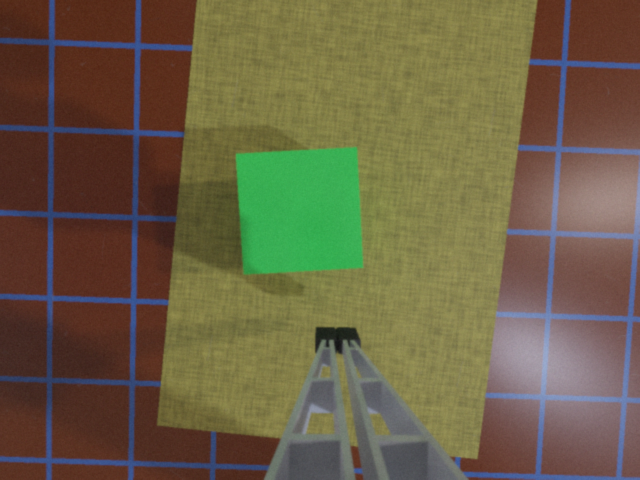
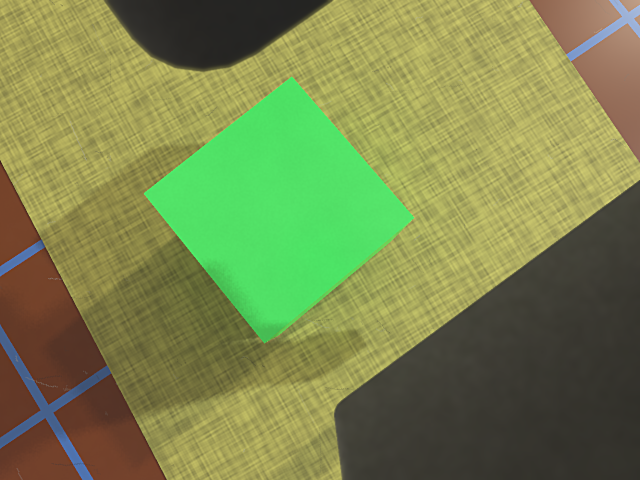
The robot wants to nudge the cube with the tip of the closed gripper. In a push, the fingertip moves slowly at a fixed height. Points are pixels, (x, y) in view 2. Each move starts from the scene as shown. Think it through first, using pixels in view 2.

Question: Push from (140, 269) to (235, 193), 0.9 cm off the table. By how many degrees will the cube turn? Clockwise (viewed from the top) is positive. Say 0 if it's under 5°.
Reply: Center of mass: (284, 221)
Looking along the push, its line passes 2.3 cm left of the center of mass.
Pushing on the left turns it clockwise.
Answer: 34

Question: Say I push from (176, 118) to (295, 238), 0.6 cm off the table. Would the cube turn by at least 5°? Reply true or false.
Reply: Center of mass: (284, 221)
The line of the push goes through the center of mass.
That leaves almost no lever to turn it.
Answer: false

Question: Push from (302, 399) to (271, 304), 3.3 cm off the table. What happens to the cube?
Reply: Center of mass: (284, 221)
Looking along the push, its line passes 1.2 cm left of the center of mass.
Pushing on the left turns it clockwise.
Answer: It slides, and turns clockwise by about 5° (seen from above).

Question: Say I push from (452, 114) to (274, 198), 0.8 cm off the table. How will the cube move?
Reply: Center of mass: (284, 221)
Looking along the push, its line passes 1.3 cm right of the center of mass.
Pushing on the right turns it counterclockwise.
Answer: It slides, and turns counterclockwise by about 20° (seen from above).

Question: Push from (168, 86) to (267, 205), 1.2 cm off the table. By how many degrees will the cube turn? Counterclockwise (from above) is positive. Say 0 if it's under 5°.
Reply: Center of mass: (284, 221)
The line of the push goes through the center of mass.
That leaves almost no lever to turn it.
Answer: 0
